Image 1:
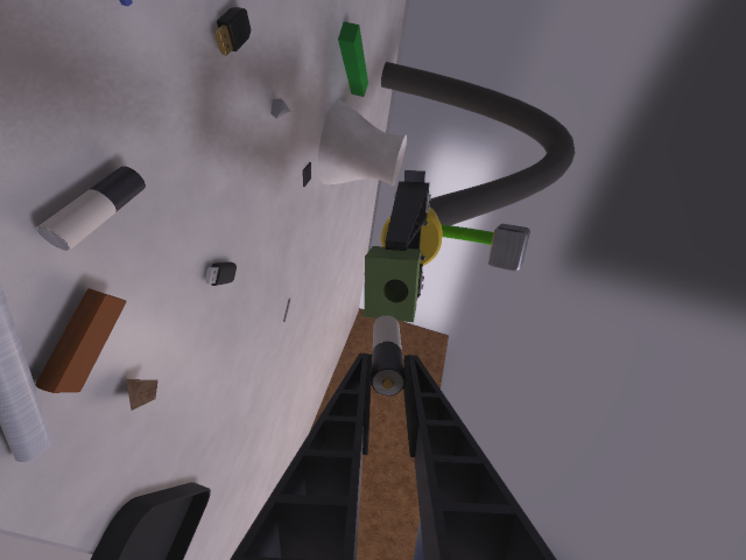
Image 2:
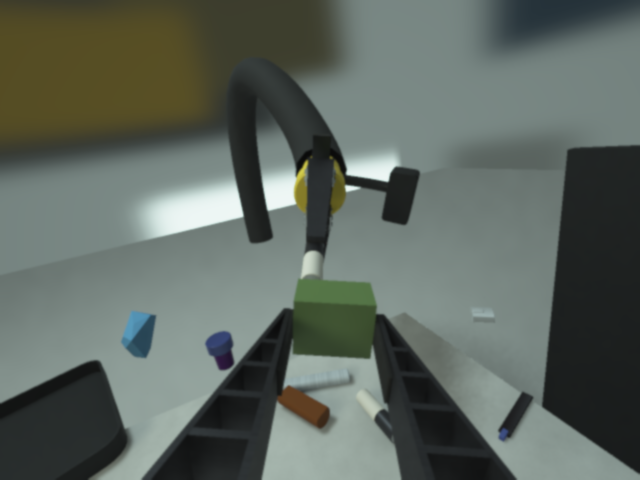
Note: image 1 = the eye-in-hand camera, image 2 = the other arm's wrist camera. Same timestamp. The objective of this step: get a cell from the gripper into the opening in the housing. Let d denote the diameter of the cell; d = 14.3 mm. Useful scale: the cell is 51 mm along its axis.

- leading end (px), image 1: [386, 326]
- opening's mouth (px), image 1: [395, 291]
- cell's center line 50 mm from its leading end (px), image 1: [387, 382]
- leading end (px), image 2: [311, 282]
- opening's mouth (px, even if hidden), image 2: [332, 299]
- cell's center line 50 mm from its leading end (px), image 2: [314, 244]
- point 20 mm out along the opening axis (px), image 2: [331, 282]
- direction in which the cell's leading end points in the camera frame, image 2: [-0.04, 0.48, -0.87]
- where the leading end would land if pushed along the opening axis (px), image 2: [309, 300]
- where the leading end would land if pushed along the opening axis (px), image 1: [391, 310]

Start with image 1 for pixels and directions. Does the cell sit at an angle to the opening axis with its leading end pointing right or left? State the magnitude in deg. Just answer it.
left, 9°

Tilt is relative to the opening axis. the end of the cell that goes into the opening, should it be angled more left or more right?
right

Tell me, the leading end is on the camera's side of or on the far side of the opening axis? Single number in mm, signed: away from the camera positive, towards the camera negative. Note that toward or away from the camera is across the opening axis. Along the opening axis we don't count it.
13.0

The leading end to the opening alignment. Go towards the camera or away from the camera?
towards
